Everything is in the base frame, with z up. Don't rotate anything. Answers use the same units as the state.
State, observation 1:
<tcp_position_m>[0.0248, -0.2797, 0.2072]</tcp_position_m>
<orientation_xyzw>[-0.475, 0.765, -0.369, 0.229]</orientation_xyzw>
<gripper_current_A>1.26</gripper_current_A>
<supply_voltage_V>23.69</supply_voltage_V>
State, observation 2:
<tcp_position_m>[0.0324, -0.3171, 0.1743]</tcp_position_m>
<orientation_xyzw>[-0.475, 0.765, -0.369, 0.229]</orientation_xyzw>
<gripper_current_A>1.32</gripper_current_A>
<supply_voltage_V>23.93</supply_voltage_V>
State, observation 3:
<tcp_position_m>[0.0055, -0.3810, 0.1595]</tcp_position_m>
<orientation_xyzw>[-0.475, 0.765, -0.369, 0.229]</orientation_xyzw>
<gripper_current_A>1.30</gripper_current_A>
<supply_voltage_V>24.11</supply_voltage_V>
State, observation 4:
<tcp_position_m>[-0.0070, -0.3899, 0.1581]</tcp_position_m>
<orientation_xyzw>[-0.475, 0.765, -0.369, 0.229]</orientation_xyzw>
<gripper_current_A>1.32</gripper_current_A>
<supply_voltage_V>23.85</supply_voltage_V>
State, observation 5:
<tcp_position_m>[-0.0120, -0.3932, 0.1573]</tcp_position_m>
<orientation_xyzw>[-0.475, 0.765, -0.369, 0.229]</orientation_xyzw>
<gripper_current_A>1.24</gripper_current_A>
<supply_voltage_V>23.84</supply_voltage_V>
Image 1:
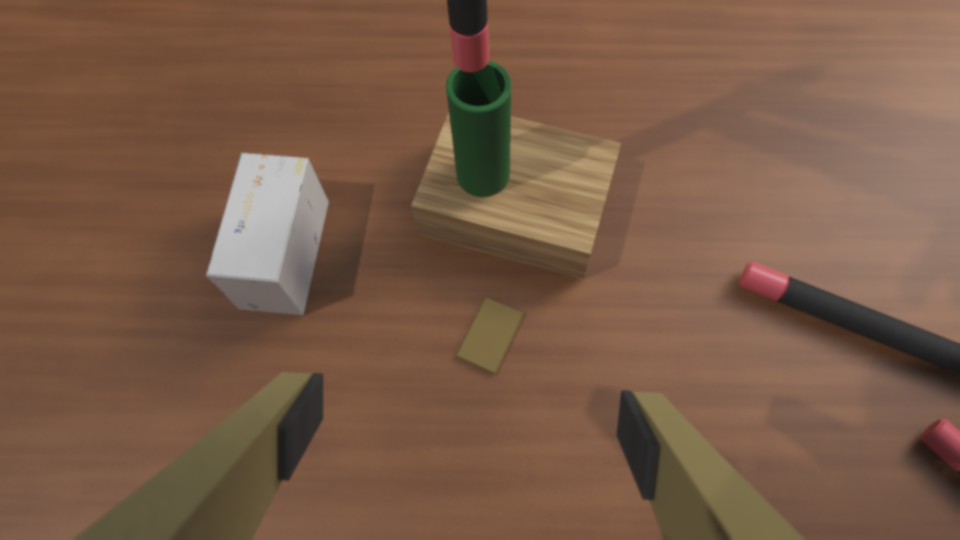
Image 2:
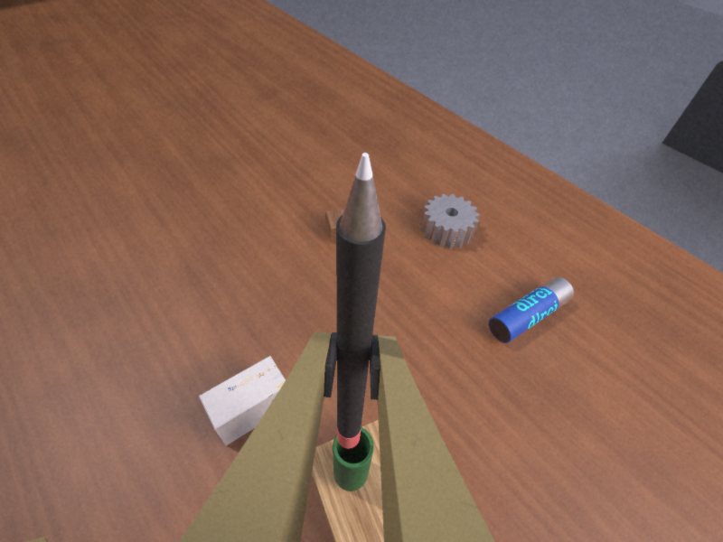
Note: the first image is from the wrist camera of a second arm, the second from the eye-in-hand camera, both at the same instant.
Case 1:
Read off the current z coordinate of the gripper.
0.1573 m
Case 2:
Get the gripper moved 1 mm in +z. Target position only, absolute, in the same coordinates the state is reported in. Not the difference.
[-0.0120, -0.3932, 0.1583]
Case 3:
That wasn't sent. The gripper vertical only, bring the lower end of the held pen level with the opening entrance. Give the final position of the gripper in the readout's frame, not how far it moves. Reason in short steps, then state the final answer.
Now at [-0.0120, -0.3932, 0.1573]
Move by [0.0000, 0.0000, -0.0123]
x: -0.0120 + 0.0000 = -0.0120
y: -0.3932 + 0.0000 = -0.3932
z: 0.1573 - 0.0123 = 0.1450
Answer: [-0.0120, -0.3932, 0.1450]
